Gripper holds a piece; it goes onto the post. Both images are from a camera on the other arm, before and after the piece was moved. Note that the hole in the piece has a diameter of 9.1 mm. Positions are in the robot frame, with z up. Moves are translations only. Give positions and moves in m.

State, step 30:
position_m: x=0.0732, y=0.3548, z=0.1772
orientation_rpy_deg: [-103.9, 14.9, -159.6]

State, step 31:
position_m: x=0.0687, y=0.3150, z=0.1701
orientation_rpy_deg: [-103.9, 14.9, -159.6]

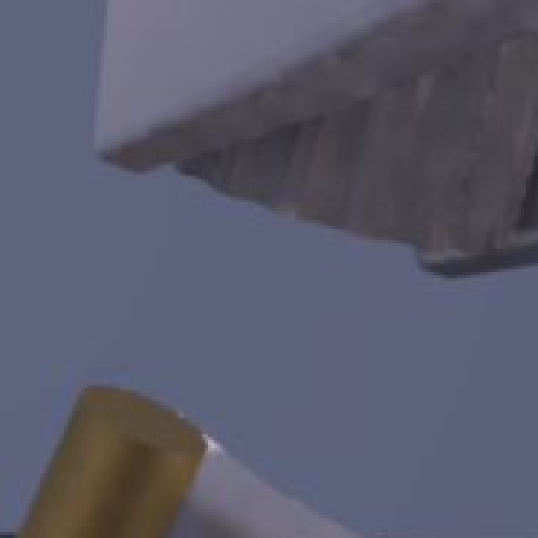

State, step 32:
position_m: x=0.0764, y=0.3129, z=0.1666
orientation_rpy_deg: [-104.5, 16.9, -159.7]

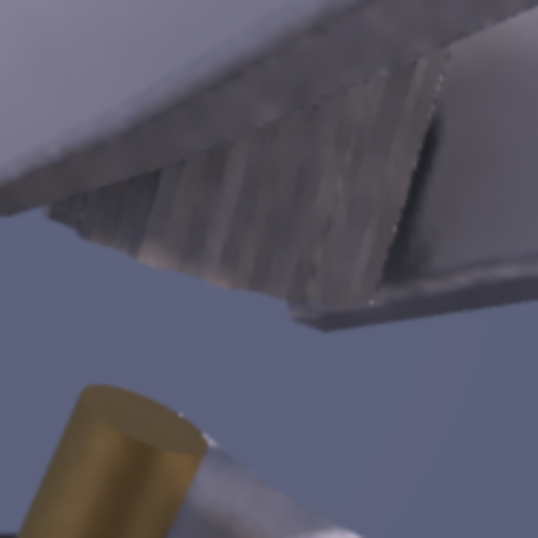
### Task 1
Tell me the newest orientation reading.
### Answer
[-104.5, 16.9, -159.7]

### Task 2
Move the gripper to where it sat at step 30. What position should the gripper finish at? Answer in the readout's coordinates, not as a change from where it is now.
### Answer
x=0.0732, y=0.3548, z=0.1772

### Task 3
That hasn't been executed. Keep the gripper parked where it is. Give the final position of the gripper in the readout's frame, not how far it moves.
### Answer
x=0.0764, y=0.3129, z=0.1666
